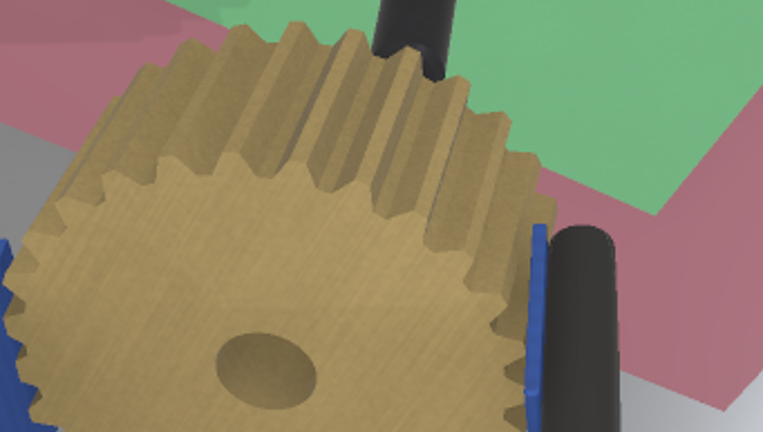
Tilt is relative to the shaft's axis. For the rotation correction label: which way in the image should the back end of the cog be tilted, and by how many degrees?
Right, 6°
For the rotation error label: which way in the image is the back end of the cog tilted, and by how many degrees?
Left, 6°
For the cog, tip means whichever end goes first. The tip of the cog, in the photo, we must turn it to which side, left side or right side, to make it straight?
left
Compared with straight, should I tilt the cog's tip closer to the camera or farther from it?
Closer to the camera.
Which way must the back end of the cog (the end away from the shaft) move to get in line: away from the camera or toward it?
Away from the camera
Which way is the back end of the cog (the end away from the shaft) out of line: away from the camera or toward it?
Toward it
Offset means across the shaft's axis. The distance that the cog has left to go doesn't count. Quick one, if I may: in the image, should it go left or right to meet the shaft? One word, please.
right
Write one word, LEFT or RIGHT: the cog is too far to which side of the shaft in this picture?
LEFT
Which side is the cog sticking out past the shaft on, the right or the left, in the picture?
left
